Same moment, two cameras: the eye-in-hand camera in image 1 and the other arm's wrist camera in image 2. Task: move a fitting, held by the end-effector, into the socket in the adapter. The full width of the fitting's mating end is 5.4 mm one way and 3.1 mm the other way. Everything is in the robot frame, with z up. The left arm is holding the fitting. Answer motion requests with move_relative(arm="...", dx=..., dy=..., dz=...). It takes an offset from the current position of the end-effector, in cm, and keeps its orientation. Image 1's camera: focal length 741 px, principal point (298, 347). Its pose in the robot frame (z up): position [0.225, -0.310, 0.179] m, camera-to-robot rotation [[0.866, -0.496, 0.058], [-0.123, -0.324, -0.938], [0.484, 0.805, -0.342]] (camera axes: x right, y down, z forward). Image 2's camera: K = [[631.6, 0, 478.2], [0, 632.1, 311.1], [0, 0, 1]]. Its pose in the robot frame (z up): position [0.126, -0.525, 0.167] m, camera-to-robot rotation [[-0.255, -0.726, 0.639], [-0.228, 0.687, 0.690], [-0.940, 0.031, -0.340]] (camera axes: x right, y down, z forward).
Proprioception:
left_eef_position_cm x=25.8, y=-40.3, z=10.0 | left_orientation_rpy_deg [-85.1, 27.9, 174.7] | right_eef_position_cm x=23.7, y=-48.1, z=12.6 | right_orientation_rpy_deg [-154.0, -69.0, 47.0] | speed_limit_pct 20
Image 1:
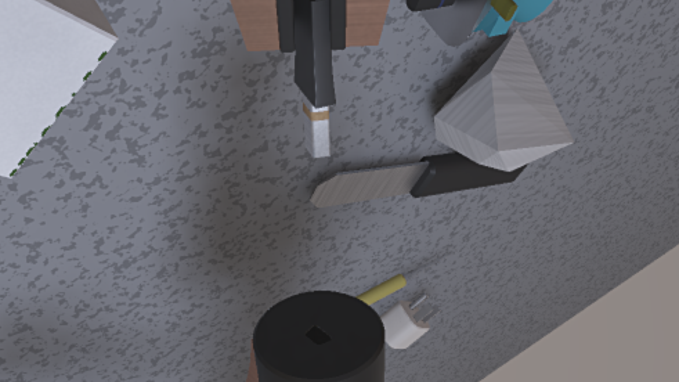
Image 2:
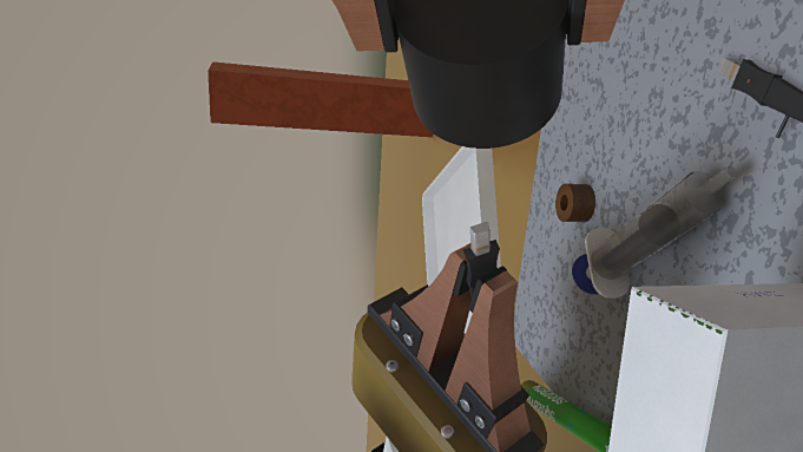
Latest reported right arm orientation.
[-154.0, -69.0, 47.0]
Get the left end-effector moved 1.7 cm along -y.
move_relative(arm="left", dx=0.0, dy=-1.7, dz=0.0)
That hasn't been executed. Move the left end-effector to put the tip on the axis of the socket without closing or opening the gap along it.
move_relative(arm="left", dx=-0.1, dy=-0.1, dz=-0.4)
